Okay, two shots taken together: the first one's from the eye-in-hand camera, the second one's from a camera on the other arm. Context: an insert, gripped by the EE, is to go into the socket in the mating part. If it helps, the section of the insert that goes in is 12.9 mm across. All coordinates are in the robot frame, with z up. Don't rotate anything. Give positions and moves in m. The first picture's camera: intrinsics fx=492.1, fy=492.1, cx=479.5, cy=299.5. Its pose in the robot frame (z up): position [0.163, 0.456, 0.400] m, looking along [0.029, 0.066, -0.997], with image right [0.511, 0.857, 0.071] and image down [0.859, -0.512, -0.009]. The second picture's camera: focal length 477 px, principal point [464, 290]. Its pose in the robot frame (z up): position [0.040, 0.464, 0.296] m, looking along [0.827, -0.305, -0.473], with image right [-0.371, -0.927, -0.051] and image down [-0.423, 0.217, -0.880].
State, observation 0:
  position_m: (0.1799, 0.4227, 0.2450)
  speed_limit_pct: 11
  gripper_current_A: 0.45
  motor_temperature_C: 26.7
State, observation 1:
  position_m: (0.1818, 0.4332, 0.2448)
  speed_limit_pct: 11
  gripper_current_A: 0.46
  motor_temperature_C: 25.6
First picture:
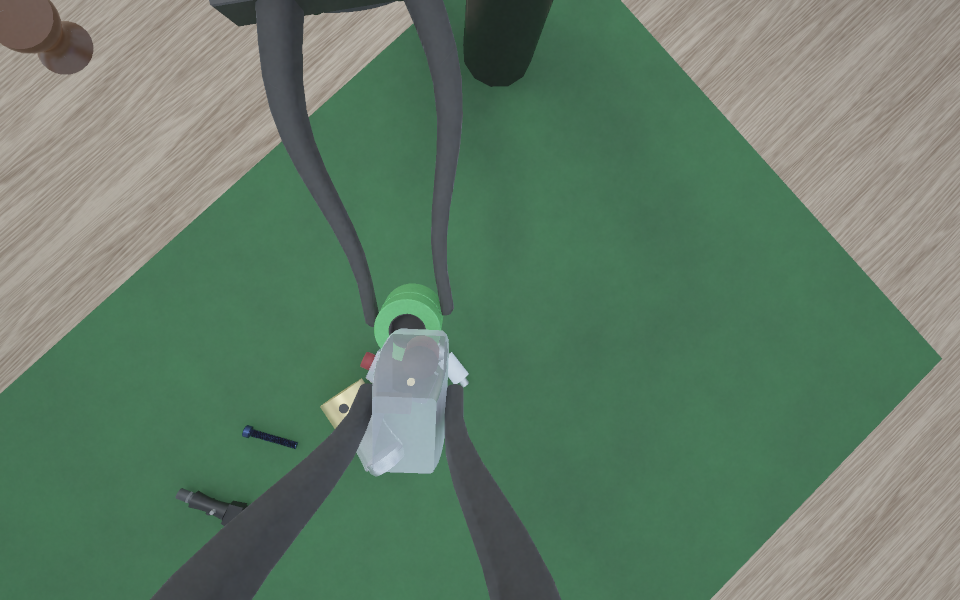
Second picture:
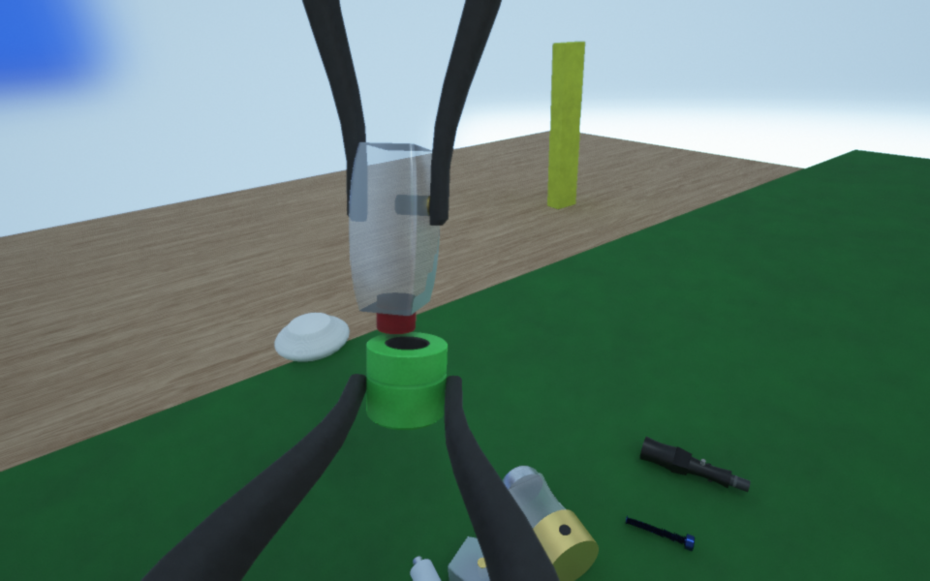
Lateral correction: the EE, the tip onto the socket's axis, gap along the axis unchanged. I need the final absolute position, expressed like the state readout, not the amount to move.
(0.1731, 0.4315, 0.2466)
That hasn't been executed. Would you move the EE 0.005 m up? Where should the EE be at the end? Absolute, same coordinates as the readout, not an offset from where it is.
(0.1818, 0.4332, 0.2498)
